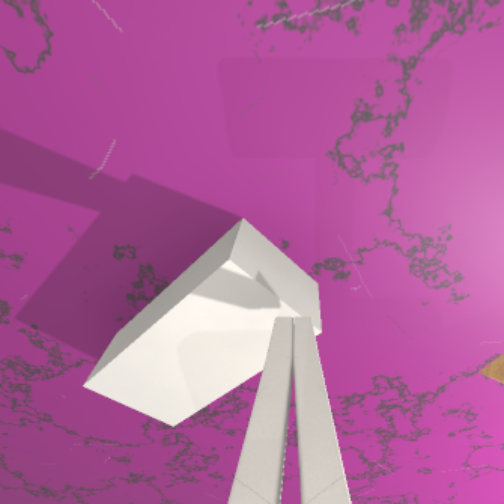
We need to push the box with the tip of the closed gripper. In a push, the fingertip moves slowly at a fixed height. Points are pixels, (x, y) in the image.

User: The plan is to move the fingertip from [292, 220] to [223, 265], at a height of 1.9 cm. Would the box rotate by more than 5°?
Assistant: Yes
